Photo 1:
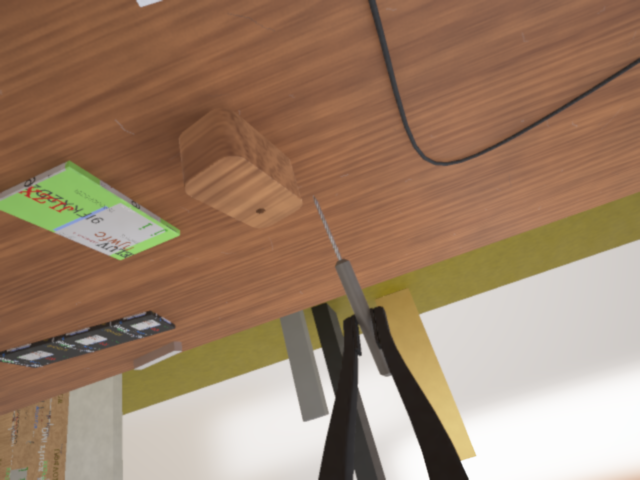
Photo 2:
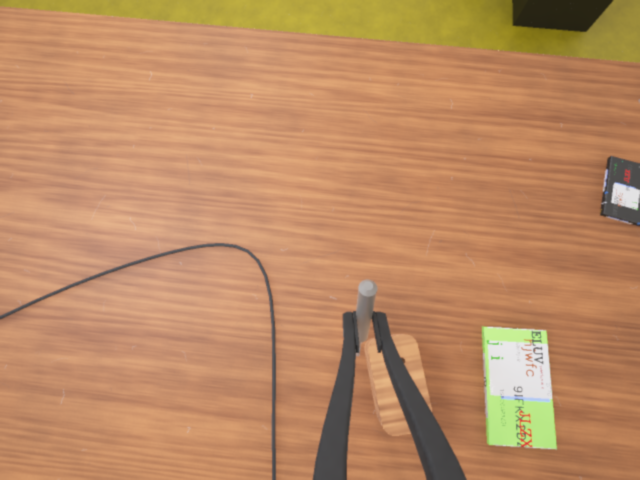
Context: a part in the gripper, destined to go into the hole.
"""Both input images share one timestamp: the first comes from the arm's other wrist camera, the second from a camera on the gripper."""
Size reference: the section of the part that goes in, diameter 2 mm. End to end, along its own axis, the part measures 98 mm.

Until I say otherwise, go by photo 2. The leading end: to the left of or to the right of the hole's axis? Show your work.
Leading end at (357, 356), hole at (401, 361)
Gap along the axis ≈ 2.5 mm
Pushed straight in, it lands at (357, 356)
Its miss has a component of 44.3 px left
Scale that way ≈ 1.52 px/mm
Offset = 44.3 / 1.52 = 29.1 mm
Answer: left

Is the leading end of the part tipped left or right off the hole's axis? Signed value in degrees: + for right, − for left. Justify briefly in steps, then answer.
Leading end at (357, 356)
50 mm back along its center line: (361, 327)
If it were straight, that would be at (364, 363)
The difference has a component of 1.4 px left
At about 1.9 px/mm, that's 1.4 / 1.9 = 0.7 mm
Its rear end leans asin(0.7 / 50) = 1° that way, so its leading end points right
Answer: 1

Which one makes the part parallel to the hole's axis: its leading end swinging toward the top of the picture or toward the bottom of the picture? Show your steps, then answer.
Leading end at (357, 356)
50 mm back along its center line: (361, 327)
If it were straight, that would be at (364, 363)
The difference has a component of 35.9 px toward the top of the picture
At about 1.98 px/mm, that's 35.9 / 1.98 = 18.1 mm
Its rear end leans asin(18.1 / 50) = 21° that way, so its leading end points toward the bottom of the picture
Answer: up

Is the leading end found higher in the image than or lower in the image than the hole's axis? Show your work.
Leading end at (357, 356), hole at (401, 361)
Gap along the axis ≈ 2.5 mm
Pushed straight in, it lands at (357, 356)
Its miss has a component of 5.1 px toward the top of the picture
Scale that way ≈ 1.6 px/mm
Offset = 5.1 / 1.6 = 3.2 mm
Answer: higher
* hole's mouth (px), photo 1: (260, 211)
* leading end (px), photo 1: (313, 195)
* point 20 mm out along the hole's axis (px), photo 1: (267, 243)
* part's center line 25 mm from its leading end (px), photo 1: (331, 239)
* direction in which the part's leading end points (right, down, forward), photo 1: [-0.39, -0.92, 0.10]
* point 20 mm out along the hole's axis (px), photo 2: (408, 364)
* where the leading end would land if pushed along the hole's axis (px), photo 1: (312, 191)
